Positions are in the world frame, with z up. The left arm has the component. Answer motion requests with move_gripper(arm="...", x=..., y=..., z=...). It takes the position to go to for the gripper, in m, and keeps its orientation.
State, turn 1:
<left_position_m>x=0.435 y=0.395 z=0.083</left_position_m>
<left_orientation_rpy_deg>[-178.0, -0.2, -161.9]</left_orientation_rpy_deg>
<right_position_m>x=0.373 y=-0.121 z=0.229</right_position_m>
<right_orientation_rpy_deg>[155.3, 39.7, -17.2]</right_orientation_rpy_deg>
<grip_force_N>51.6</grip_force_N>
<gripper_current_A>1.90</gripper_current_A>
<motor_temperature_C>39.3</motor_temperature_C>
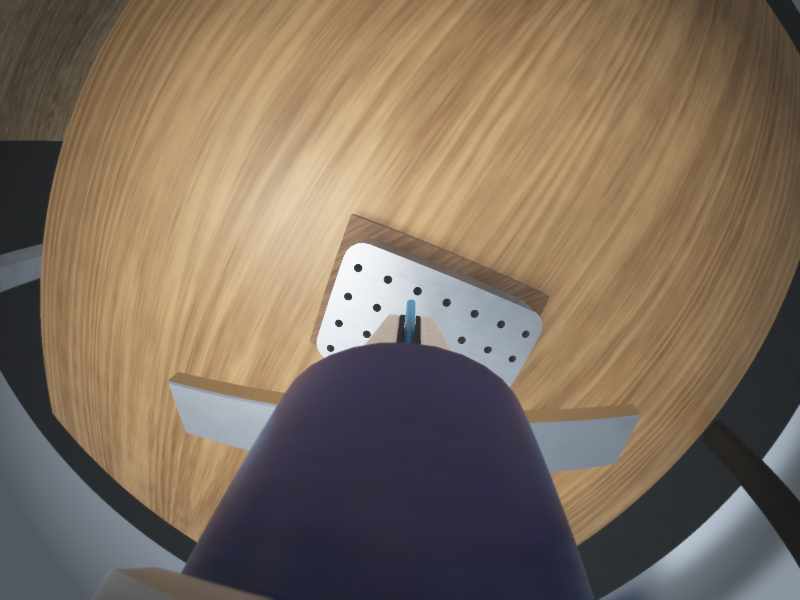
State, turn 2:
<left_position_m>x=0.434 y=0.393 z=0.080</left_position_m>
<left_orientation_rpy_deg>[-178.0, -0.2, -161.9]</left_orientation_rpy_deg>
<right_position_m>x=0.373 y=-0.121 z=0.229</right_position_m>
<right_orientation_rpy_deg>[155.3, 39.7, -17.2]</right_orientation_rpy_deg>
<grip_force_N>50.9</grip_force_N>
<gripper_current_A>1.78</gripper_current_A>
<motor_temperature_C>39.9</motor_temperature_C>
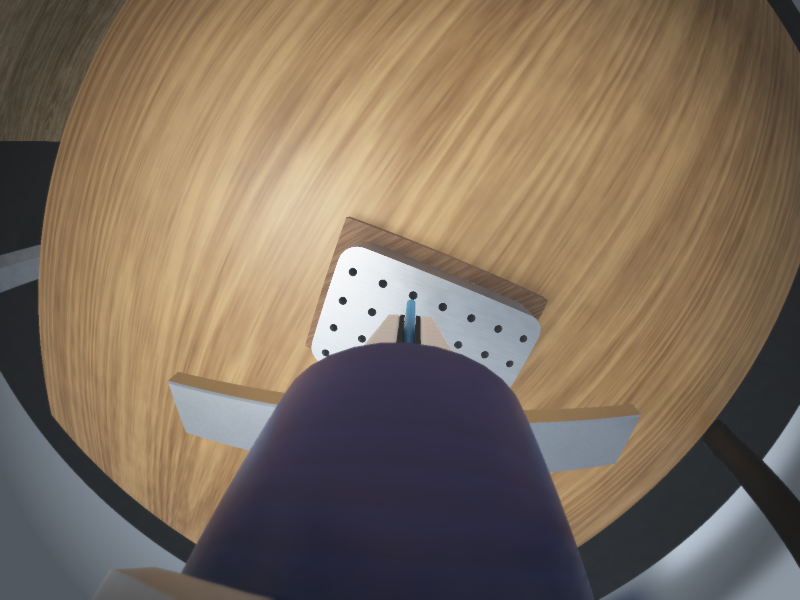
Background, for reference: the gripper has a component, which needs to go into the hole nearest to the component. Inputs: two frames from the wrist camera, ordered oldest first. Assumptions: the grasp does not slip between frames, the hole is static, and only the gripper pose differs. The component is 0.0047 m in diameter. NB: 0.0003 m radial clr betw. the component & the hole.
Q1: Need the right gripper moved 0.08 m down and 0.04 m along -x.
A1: move_gripper(arm="right", x=0.333, y=-0.121, z=0.149)

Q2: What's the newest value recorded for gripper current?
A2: 1.78 A

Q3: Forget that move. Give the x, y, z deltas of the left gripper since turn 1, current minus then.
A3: x=-0.001 y=-0.002 z=-0.003
